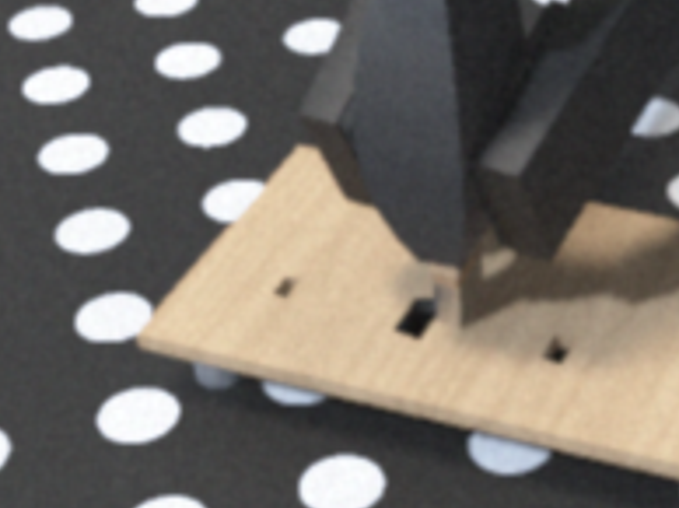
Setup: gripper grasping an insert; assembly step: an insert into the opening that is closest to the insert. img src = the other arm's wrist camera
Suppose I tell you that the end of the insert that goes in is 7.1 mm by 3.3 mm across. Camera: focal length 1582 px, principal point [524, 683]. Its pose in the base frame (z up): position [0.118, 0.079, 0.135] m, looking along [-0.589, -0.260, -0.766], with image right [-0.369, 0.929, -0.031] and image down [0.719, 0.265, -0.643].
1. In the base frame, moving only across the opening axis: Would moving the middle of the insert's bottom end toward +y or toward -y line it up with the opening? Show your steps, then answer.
Move to the right ≈ -4.3 mm, along [-0.45, 0.89, 0.00]
Move further from the camera ≈ -0.7 mm, along [-0.89, -0.45, 0.00]
y: -4.3 × 0.89 + -0.7 × -0.45 = -3.5 mm
So: -y

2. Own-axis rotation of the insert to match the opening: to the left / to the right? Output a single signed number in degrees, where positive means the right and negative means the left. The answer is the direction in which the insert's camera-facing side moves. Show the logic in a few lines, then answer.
Across its tip, its midline runs from [445, 305] to [473, 310]
Matched to the opening, that would run from [445, 304] to [473, 311]
So it's rolled about 2° to the right
So: -2

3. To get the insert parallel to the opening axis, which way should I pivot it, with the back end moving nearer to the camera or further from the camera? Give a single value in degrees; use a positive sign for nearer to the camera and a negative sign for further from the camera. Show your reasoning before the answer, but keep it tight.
Tip at [459, 308]
30 mm back along its center line: [438, 39]
If it were straight, that would be at [438, 39]
The difference has a component of 0.0 px further from the camera
At about 5.46 px/mm, that's 0.0 / 5.46 = 0.0 mm
Its back end leans asin(0.0 / 30) = 0° that way
So: 0

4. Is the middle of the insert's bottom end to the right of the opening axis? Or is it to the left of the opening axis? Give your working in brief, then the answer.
Tip at [459, 308], opening at [419, 316]
Gap along the axis ≈ 0.1 mm
Pushed straight in, it lands at [459, 309]
Its miss has a component of 40.7 px to the right
Scale that way ≈ 9.39 px/mm
Offset = 40.7 / 9.39 = 4.3 mm
So: Right

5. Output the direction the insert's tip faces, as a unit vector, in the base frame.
[0.00, 0.00, -1.00]

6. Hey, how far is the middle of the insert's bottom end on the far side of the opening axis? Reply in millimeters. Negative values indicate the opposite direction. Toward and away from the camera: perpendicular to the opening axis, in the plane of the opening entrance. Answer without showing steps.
+0.7

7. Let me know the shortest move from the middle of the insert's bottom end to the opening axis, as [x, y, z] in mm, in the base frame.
[2.6, -3.5, 0.0]

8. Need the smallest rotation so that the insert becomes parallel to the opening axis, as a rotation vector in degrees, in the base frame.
[0, 0, 0]

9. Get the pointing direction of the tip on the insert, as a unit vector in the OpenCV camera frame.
[0.03, 0.64, 0.77]
